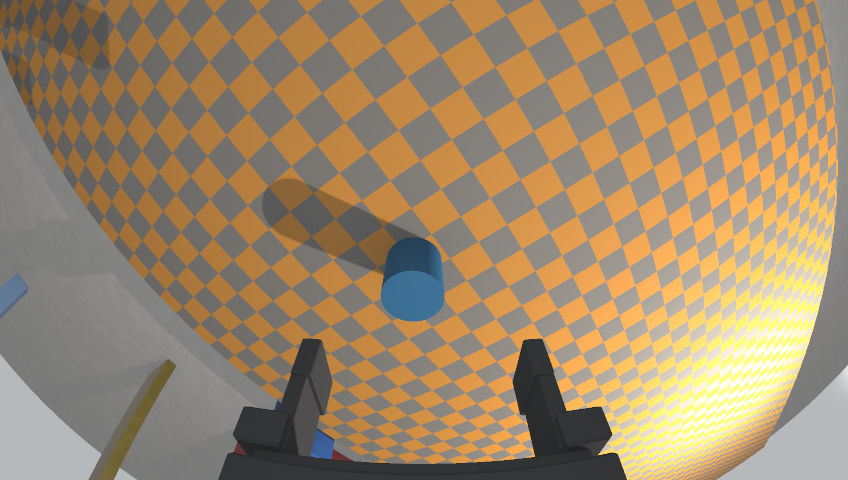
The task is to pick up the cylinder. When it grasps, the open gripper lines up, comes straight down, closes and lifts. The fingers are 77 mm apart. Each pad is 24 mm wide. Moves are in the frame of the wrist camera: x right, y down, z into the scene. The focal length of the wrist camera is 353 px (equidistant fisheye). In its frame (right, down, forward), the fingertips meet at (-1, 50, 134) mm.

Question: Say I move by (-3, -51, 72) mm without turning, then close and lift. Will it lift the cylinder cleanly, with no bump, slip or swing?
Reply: No.

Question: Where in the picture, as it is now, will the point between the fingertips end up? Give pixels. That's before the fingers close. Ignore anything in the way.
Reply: (417, 238)

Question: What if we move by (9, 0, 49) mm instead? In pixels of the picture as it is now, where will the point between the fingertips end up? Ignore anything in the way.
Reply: (438, 333)

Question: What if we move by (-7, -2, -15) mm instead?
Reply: (403, 374)

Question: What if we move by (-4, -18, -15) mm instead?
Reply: (411, 331)

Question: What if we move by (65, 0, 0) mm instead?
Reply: (575, 357)
